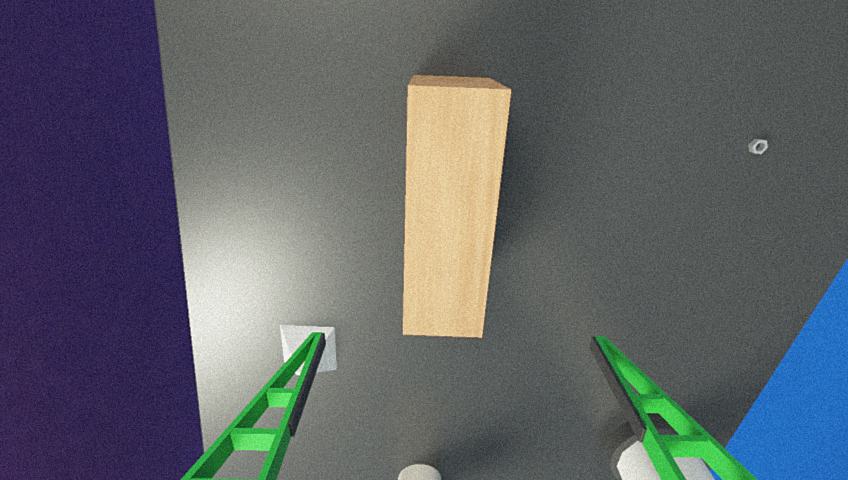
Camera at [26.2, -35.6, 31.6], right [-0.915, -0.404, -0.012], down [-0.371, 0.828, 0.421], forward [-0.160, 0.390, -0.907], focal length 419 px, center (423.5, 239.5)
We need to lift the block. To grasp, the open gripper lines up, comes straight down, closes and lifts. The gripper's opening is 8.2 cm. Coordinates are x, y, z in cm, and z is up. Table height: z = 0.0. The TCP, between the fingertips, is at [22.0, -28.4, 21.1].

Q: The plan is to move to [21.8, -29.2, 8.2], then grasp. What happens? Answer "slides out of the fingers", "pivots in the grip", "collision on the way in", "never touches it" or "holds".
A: holds

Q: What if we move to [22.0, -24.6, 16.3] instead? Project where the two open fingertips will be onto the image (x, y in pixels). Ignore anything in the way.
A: [323, 332] and [504, 335]

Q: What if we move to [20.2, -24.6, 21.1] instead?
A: [340, 434] and [573, 437]

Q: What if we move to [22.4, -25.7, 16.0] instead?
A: [323, 307] and [508, 309]

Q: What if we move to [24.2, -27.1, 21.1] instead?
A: [246, 345] and [507, 349]
